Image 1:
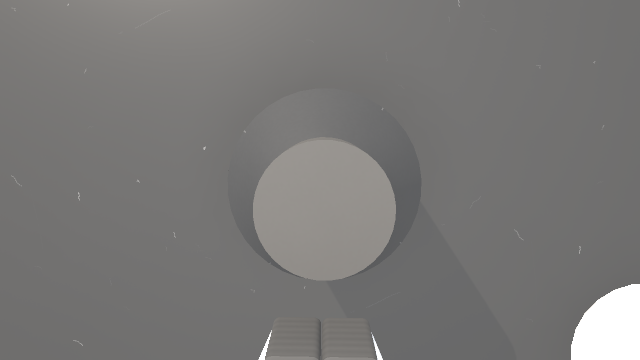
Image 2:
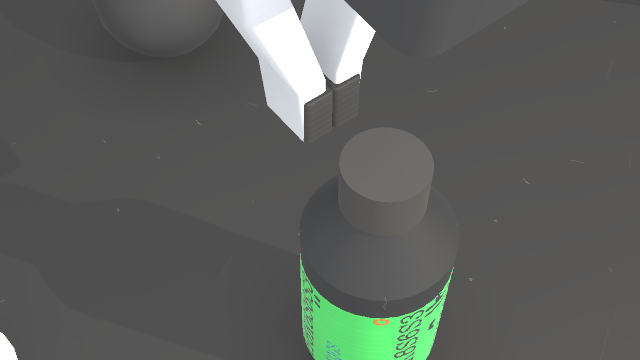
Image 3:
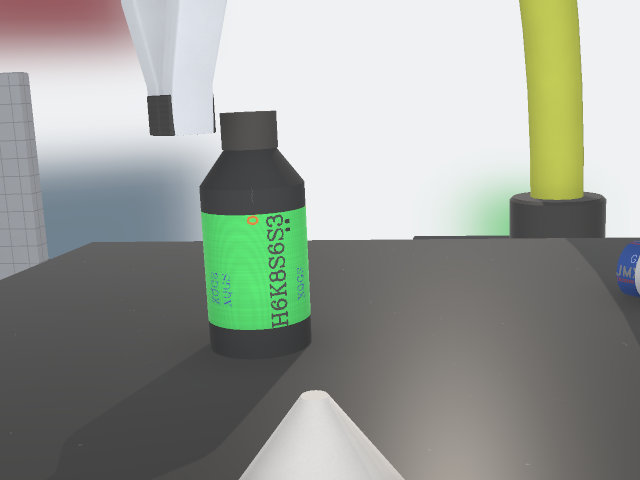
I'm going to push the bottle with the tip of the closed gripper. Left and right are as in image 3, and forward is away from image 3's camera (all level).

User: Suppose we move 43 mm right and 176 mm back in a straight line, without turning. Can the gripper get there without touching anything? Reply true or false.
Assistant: true
